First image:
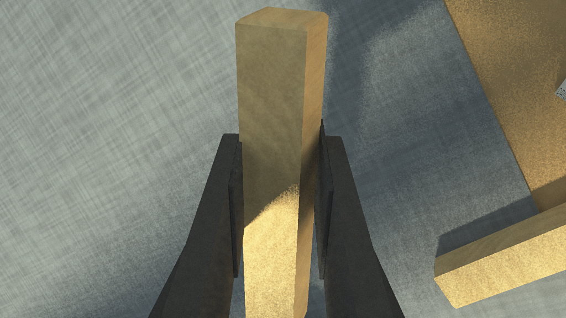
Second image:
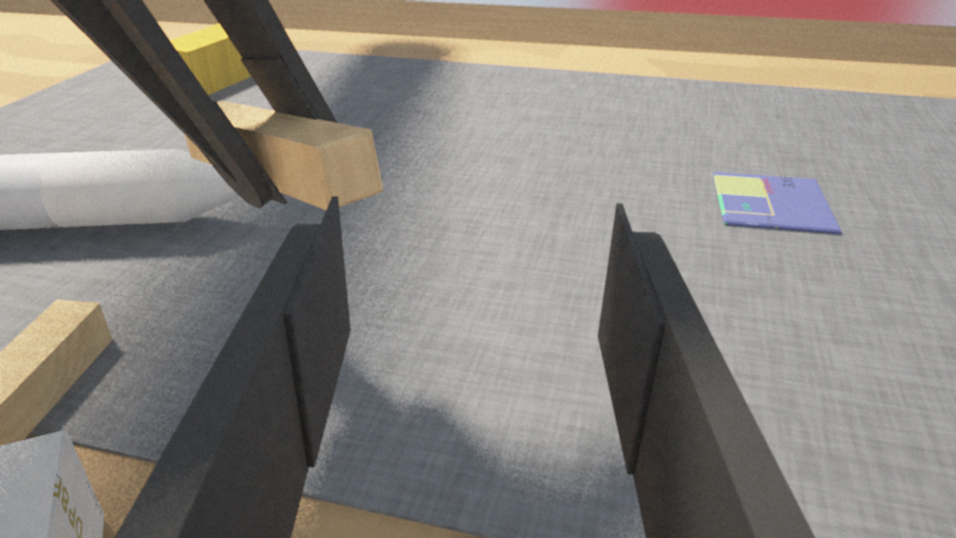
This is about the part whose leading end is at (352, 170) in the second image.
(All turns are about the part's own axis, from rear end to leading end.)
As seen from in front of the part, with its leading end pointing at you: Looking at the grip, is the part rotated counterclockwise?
no

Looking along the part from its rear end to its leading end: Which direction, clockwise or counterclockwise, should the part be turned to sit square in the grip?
clockwise

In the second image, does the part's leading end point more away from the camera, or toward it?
toward
